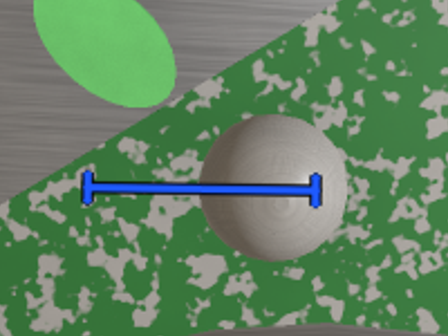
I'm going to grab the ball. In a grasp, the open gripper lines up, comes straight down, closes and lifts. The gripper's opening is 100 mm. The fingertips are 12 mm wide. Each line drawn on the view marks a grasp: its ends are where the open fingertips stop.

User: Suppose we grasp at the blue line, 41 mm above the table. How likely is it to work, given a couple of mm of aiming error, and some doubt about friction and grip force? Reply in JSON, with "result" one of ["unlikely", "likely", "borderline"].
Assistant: {"result": "unlikely"}
